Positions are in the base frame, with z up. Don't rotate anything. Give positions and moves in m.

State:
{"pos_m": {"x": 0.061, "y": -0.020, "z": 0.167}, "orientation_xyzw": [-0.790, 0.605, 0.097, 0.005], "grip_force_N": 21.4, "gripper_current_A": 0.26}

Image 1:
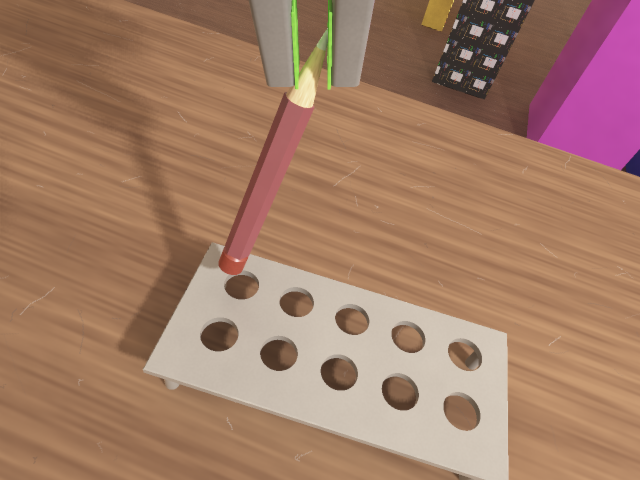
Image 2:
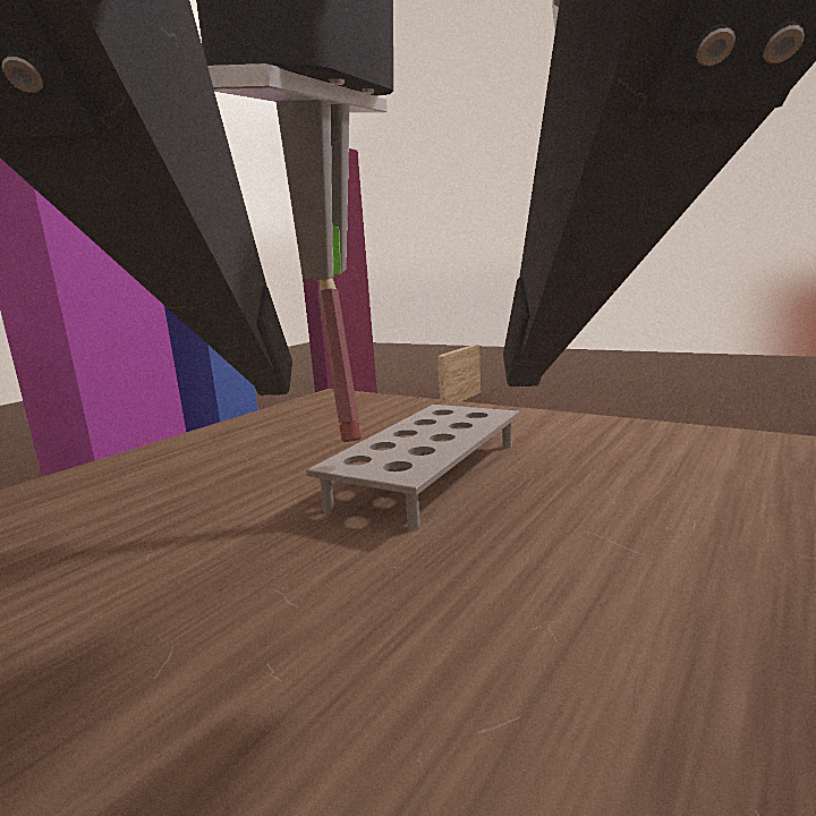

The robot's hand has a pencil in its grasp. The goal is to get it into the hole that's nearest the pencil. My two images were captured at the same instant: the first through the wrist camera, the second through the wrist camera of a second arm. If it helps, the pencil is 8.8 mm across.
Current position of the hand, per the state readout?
{"x": 0.061, "y": -0.020, "z": 0.167}
